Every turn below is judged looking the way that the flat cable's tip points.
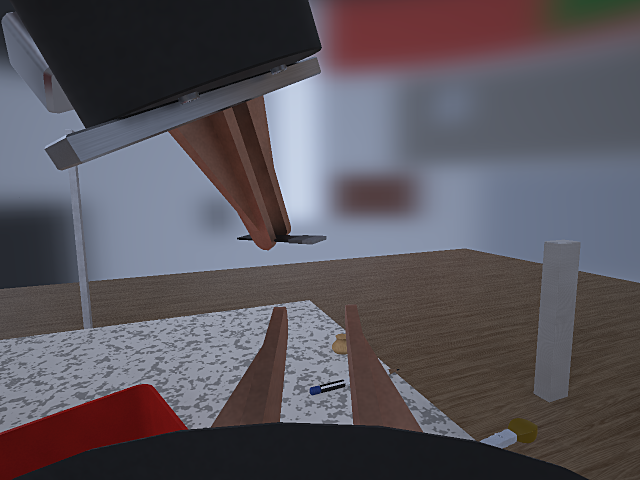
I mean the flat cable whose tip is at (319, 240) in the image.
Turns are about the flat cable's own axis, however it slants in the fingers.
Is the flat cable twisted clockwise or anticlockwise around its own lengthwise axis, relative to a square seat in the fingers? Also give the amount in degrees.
19.2 degrees anticlockwise
